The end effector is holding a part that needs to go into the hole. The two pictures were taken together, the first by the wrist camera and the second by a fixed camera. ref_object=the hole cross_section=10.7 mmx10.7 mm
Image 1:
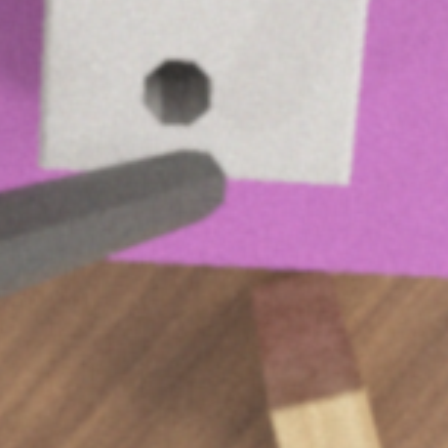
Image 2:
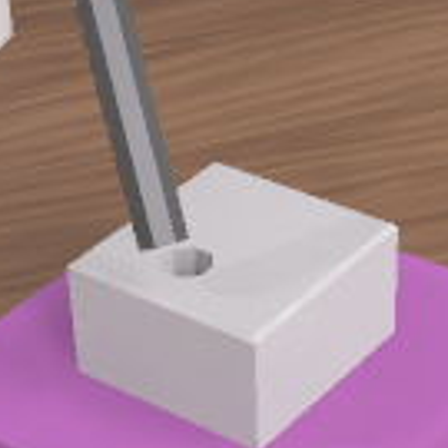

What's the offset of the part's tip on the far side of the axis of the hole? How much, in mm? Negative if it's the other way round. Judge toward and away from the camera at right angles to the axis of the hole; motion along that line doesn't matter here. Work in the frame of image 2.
-9.7
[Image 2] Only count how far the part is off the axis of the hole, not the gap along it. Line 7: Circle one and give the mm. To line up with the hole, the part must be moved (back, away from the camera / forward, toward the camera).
Back, away from the camera, 9.7 mm
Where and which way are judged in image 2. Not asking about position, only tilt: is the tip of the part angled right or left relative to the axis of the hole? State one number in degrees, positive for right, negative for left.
+11
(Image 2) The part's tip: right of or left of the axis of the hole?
left
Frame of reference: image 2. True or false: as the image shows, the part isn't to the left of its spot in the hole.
False
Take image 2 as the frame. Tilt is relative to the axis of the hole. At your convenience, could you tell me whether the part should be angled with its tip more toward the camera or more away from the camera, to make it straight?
Away
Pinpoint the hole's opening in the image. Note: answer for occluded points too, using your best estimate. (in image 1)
(177, 92)
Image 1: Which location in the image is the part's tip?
(194, 184)
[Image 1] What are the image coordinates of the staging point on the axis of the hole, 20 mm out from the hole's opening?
(179, 139)
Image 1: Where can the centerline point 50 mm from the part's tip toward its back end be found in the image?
(12, 239)
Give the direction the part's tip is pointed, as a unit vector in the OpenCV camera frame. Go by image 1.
[0.39, 0.04, 0.92]
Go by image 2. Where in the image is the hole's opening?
(186, 262)
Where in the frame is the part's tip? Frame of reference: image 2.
(163, 244)
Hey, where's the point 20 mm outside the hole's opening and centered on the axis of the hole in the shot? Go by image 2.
(181, 177)
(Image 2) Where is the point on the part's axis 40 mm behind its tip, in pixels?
(110, 40)
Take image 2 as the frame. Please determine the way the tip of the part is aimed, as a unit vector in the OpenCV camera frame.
[0.25, 0.94, 0.24]
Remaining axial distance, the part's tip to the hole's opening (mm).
11.0 mm
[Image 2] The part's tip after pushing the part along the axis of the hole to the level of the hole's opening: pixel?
(166, 290)
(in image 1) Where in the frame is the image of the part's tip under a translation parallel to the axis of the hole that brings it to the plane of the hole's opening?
(192, 156)
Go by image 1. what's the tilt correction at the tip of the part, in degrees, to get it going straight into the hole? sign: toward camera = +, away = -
+16°
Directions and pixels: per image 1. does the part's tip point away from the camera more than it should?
yes
